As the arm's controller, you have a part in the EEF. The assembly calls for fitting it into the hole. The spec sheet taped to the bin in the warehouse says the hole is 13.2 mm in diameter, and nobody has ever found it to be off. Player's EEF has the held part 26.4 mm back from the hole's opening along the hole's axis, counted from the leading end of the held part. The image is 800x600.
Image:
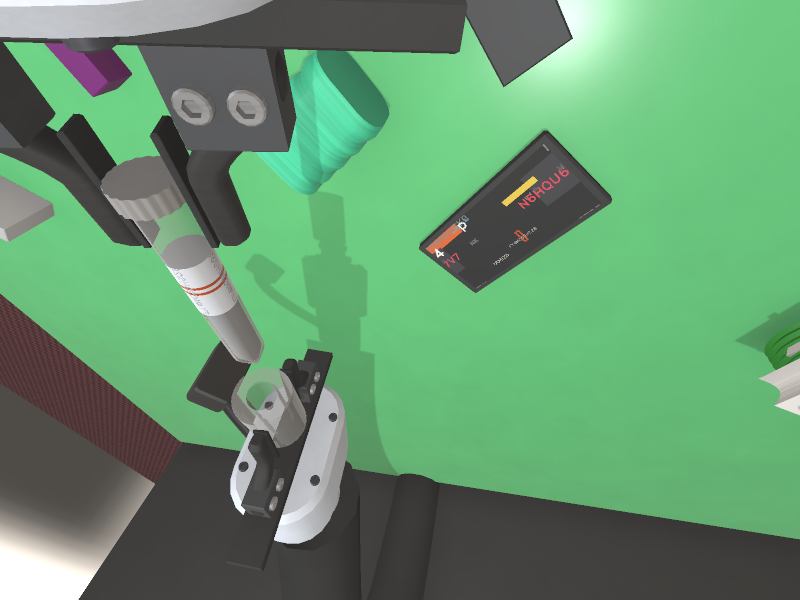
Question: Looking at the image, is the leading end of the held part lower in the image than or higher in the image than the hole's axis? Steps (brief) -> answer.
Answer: Tip at (255, 360), hole at (262, 394)
Gap along the axis ≈ 26.4 mm
Pushed straight in, it lands at (272, 387)
Its miss has a component of 8.2 px toward the top of the picture
Scale that way ≈ 2.31 px/mm
Offset = 8.2 / 2.31 = 3.5 mm
=> Higher

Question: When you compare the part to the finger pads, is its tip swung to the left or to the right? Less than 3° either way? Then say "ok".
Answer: ok
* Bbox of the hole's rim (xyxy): [246, 380, 277, 410]
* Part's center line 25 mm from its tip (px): (234, 326)
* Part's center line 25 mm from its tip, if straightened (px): (234, 326)
